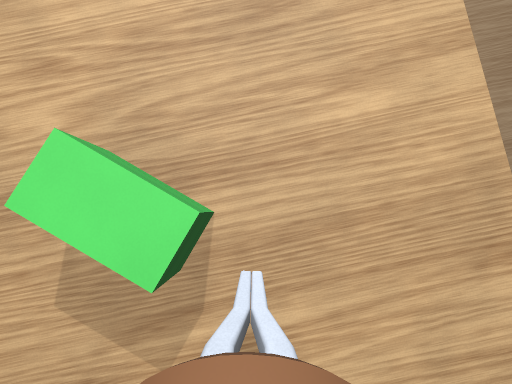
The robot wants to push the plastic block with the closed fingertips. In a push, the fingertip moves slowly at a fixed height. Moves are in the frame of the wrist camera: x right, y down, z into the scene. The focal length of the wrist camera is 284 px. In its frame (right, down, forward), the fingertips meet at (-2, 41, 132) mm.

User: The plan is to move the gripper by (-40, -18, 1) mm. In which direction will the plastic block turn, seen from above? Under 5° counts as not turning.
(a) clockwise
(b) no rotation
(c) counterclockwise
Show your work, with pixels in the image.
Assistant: The push goes from (251, 279) to (165, 240).
In the image, it goes mostly left.
The center of mass is at (126, 209). Projected to the push's height, it's at (139, 209).
The push's line passes below the center of mass.
Pushing left, below the center of mass, turns it clockwise.
Answer: a
